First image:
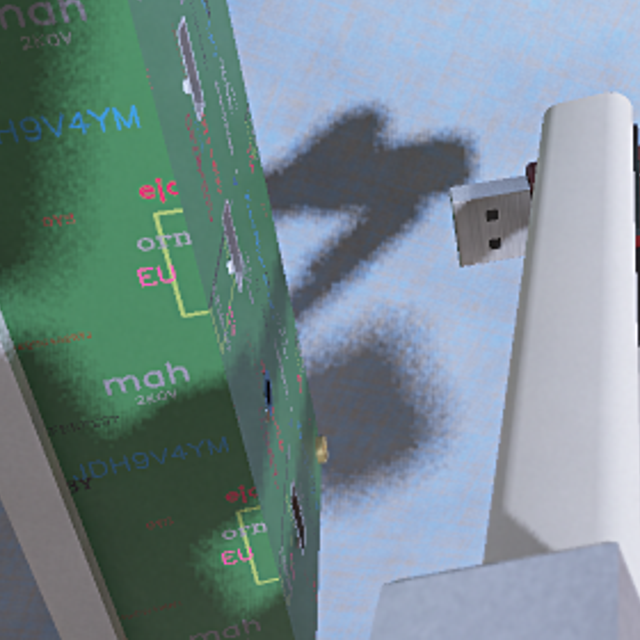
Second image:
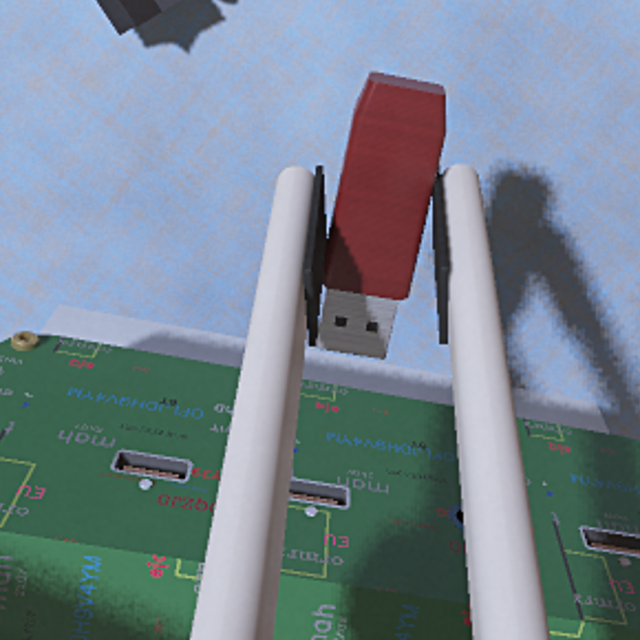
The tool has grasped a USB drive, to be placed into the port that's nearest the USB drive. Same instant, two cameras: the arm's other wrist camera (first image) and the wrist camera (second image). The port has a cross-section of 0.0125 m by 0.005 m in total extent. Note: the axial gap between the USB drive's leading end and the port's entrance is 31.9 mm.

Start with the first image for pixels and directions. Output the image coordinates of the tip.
(454, 227)
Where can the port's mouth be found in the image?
(233, 245)
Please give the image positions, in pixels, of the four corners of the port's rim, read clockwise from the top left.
(226, 201), (242, 269), (239, 289), (222, 219)
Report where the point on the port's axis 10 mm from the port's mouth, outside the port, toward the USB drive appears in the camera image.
(304, 234)
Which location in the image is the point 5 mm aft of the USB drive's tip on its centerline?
(487, 222)
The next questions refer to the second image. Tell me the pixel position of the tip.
(350, 348)
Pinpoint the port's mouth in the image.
(312, 492)
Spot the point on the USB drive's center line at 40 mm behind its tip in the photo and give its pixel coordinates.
(398, 124)
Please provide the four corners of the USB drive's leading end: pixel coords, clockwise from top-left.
(315, 335), (384, 347), (385, 360), (314, 349)
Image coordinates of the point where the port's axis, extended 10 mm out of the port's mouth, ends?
(324, 444)
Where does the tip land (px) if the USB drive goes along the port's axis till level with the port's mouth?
(312, 508)
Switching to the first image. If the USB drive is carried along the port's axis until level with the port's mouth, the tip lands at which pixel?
(230, 263)
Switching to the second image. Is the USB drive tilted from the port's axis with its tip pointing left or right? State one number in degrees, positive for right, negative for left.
1.1
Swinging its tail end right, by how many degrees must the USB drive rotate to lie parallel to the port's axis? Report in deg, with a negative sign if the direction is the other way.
1.1
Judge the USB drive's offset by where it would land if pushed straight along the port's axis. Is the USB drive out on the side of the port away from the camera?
No
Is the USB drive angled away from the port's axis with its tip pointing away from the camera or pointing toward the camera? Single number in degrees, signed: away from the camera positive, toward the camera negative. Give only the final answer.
0.1
